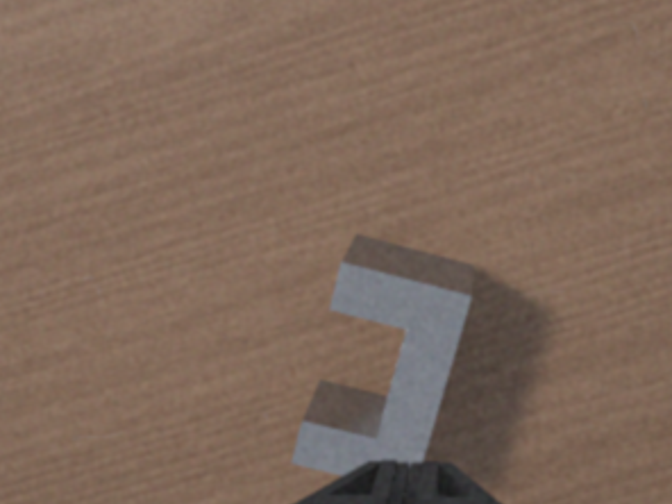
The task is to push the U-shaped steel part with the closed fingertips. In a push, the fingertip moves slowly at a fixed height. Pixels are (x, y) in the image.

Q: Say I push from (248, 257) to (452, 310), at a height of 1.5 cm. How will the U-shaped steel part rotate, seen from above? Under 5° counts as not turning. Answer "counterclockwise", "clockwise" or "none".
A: clockwise
